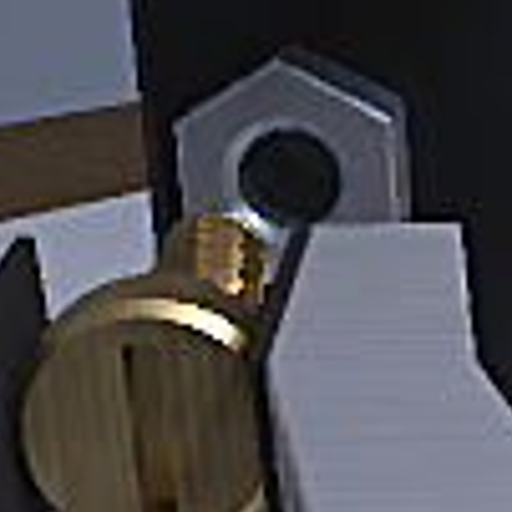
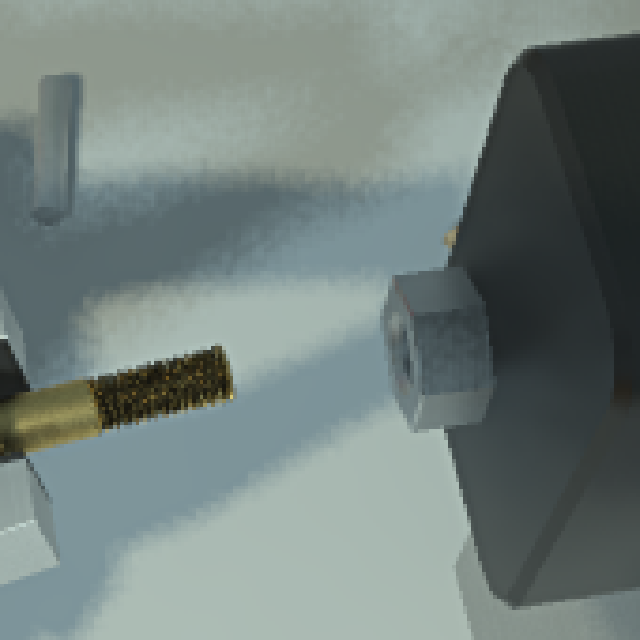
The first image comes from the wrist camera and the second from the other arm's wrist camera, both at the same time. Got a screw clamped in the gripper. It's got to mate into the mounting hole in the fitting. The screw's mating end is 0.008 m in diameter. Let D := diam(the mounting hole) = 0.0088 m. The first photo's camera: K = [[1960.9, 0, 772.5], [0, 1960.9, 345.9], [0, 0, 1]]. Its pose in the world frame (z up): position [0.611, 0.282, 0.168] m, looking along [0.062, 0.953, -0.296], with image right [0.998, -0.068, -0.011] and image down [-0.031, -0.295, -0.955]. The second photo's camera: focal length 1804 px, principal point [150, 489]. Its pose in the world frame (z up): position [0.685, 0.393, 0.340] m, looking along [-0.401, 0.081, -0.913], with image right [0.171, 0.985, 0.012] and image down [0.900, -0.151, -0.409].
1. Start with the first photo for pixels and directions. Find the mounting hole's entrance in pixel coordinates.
[287, 182]
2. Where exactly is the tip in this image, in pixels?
[214, 261]
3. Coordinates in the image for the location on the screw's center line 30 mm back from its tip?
[166, 391]
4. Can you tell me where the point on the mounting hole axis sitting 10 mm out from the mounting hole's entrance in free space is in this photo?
[266, 208]
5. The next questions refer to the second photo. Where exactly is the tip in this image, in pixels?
[227, 372]
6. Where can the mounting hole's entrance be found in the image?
[400, 354]
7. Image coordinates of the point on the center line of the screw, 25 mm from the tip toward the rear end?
[41, 419]
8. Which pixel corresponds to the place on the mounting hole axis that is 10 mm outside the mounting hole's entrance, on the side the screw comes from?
[325, 366]
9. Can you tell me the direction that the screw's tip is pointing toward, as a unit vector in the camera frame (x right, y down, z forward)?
[0.96, -0.25, 0.11]
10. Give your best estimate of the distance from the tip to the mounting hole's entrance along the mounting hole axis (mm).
23 mm
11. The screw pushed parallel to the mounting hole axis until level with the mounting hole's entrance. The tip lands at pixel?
[396, 347]
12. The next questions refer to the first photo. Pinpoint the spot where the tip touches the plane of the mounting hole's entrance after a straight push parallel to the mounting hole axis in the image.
[269, 193]
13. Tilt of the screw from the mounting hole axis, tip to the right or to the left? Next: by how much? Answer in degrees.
Left, 6 degrees
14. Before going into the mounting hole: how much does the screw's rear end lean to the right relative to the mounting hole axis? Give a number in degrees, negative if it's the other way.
6
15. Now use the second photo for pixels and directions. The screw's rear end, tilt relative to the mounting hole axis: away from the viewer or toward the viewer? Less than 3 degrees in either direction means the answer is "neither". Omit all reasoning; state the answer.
neither
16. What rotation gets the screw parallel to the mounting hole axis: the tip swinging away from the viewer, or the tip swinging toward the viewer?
Toward
